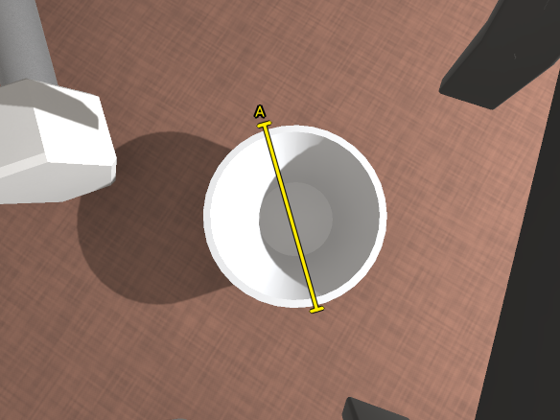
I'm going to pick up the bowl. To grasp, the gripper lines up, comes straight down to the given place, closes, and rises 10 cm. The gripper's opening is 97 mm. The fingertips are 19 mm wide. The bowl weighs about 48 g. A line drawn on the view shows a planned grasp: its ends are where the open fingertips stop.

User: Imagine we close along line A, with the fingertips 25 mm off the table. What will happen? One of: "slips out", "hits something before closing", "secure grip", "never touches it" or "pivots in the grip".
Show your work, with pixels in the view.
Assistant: Open fingertips: [264, 124] and [316, 309]
Way in: clear.
The fingers overlap it by 6 mm from their tips.
Width at the pads: 88 mm
Once gripped, the pads press on it head-on.
Weight: about 48 g
Center of mass: [295, 216], 3 mm horizontally from the middle of where it's gripped
The pads can hold that.
Answer: secure grip
